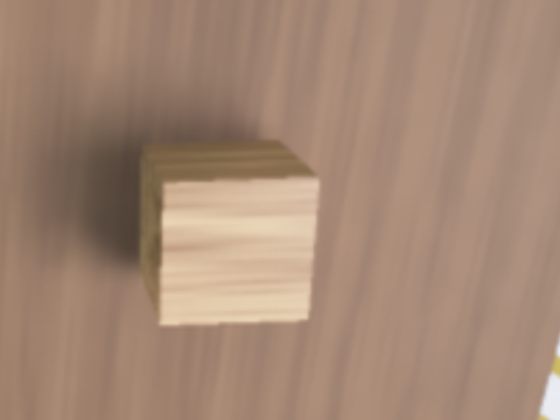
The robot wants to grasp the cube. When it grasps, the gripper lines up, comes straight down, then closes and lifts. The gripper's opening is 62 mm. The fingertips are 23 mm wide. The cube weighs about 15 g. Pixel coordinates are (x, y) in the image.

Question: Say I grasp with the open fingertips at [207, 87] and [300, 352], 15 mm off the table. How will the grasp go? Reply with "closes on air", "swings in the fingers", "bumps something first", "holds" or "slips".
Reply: holds
